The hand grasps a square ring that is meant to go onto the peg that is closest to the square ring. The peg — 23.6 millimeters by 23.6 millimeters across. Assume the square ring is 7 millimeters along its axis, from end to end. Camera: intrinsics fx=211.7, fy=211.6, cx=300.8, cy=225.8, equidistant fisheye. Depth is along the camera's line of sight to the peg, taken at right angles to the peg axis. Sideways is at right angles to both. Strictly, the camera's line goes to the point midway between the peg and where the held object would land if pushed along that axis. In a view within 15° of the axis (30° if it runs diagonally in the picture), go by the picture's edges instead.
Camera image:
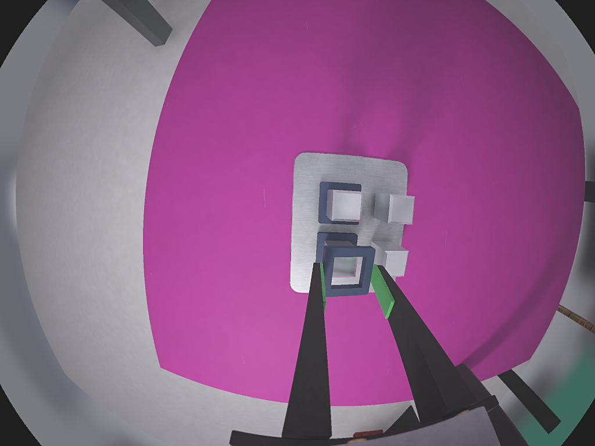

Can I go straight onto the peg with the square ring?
Not yet. Tilt the square ring's rear end 6° to the left and 4° toward the viewer, pivoting on its leading end. Then push it straight on.
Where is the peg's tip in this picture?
(343, 265)
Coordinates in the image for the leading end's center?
(345, 269)
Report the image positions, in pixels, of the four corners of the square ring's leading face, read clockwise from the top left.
(323, 245), (372, 245), (364, 290), (319, 292)
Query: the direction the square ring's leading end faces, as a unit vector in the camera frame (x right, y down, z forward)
[-0.13, -0.18, 0.98]
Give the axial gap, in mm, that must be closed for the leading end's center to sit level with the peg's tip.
10.7 mm
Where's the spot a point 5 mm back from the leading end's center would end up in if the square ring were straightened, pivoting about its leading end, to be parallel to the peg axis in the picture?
(347, 272)
